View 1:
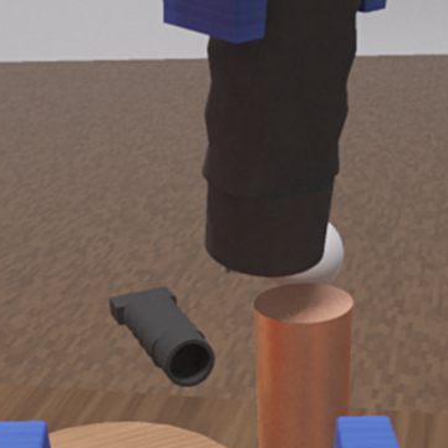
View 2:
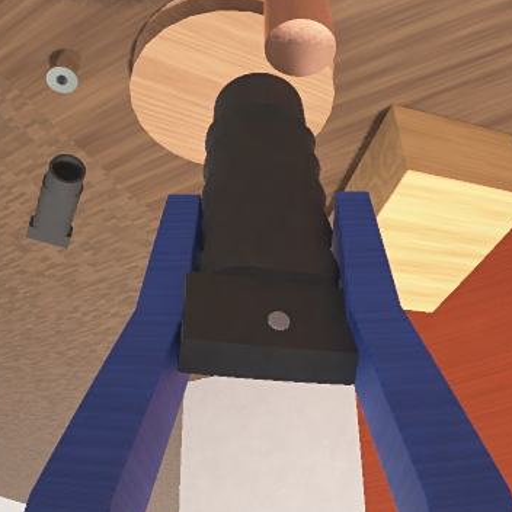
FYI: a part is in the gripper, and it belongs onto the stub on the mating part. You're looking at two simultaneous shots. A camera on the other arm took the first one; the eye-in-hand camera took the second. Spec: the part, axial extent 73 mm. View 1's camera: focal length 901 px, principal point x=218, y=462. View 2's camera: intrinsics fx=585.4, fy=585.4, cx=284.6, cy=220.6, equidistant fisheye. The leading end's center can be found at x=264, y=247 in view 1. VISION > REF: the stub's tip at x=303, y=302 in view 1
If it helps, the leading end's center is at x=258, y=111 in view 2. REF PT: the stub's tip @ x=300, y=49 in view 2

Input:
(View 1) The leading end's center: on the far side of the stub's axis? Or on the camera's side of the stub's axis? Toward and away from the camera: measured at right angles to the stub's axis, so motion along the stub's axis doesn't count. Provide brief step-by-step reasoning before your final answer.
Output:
View 1: leading end at x=264, y=247, stub at x=303, y=302
View 2: leading end at x=258, y=111, stub at x=300, y=49
Let g be the gap along the axis, d the offset away from view 1's camera, and s the offset to the right in view 1
s ≈ -6.6 mm
In view 1 it looks 9.9 mm out along the axis: 0.92 g + 0.4 d + 0.01 s = 9.9
In view 2 it looks -11.5 mm across the axis (right is positive): -0.83 d - 0.55 s = -11.5
Solving: g = 2.9 mm, d = 18.2 mm
Answer: far side

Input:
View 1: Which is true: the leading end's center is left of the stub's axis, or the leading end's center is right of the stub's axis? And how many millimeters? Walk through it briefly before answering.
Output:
Leading end at x=264, y=247, stub at x=303, y=302
Gap along the axis ≈ 3.0 mm
Pushed straight on, it lands at x=264, y=263
Its miss has a component of 37.4 px left
Scale that way ≈ 5.7 px/mm
Offset = 37.4 / 5.7 = 6.6 mm
Answer: left, 6.6 mm

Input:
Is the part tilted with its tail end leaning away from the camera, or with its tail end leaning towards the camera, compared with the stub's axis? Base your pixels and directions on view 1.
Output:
towards
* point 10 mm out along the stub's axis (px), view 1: x=302, y=244
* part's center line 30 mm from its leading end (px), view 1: x=280, y=78
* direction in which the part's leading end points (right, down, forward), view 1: [-0.05, 0.75, 0.66]
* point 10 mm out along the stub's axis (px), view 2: x=302, y=75
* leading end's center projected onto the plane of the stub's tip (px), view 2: x=258, y=103

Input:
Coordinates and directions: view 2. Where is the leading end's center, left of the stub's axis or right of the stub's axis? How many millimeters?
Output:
left, 10.4 mm

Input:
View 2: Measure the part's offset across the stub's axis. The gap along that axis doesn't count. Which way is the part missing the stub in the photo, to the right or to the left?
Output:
It's missing it to the left.

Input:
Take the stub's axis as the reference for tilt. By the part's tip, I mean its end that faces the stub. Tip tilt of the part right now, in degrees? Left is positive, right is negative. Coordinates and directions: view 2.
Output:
+2°

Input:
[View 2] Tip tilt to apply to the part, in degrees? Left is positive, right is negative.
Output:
-2°
